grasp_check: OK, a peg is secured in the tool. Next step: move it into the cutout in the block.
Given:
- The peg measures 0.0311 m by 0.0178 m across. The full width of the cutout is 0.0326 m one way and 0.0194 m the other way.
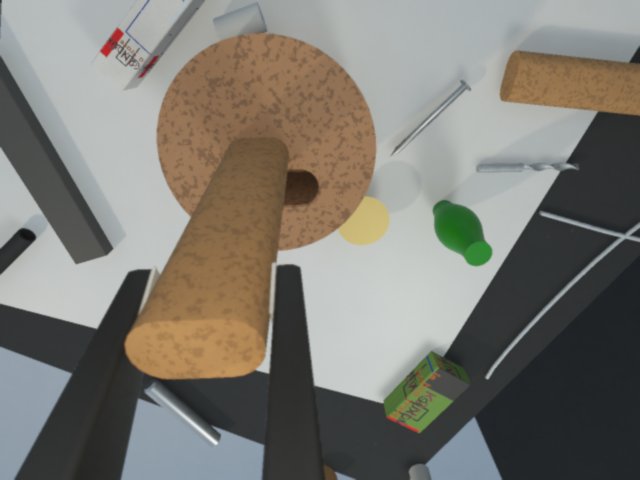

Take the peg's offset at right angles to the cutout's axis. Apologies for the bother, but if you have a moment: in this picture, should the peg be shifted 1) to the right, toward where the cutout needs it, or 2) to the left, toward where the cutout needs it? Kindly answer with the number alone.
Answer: 1

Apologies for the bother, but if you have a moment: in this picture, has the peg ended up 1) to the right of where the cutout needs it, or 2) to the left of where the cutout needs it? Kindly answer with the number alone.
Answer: 2

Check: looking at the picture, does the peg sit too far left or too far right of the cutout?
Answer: Too far left

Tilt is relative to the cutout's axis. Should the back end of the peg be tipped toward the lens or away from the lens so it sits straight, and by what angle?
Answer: Toward the lens, 5°

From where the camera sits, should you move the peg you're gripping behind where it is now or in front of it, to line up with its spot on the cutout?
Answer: Behind

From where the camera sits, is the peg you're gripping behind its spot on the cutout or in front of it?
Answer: In front

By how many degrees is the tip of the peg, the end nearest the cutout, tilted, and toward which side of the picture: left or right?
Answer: 2° to the left
